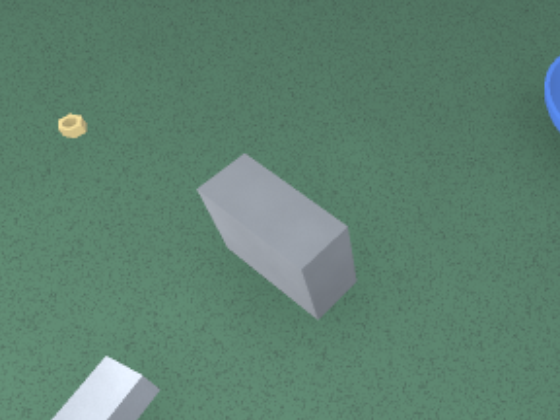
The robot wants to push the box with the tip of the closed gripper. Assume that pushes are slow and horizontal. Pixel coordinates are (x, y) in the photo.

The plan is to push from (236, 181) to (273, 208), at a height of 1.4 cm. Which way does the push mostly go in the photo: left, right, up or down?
right

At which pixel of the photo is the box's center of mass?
(282, 238)

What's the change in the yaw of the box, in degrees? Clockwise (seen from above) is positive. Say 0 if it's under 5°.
19
